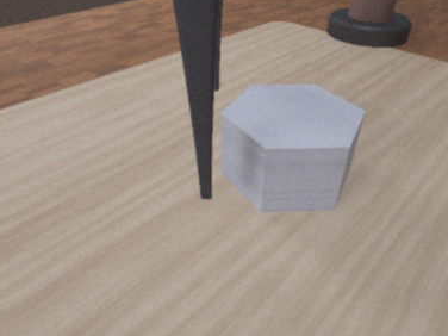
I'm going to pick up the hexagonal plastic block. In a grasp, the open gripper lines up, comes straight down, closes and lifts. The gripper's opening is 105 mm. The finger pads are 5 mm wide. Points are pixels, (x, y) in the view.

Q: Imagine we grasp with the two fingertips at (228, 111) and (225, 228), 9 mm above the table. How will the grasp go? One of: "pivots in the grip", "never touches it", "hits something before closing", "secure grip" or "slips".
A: slips
